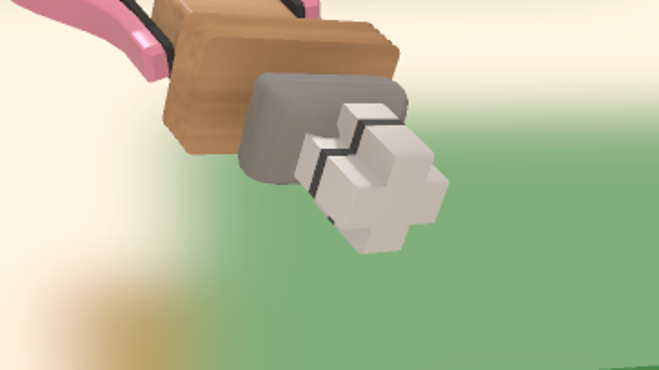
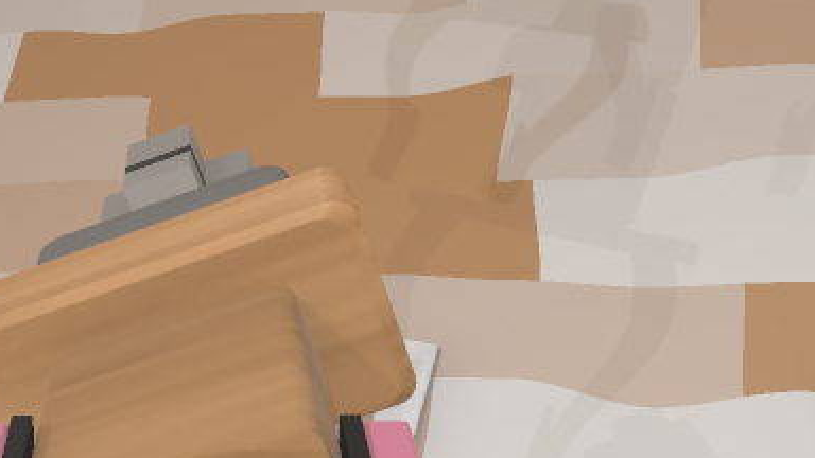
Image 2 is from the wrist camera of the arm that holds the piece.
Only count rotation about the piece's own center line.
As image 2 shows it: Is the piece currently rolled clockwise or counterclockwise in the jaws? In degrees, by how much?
21° counterclockwise
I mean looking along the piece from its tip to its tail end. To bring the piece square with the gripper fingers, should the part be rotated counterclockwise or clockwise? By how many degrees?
21° counterclockwise
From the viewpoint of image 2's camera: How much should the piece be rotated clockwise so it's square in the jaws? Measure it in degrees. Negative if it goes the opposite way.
21
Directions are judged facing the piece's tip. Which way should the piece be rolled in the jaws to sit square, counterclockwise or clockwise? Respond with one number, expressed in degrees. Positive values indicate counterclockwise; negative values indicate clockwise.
21
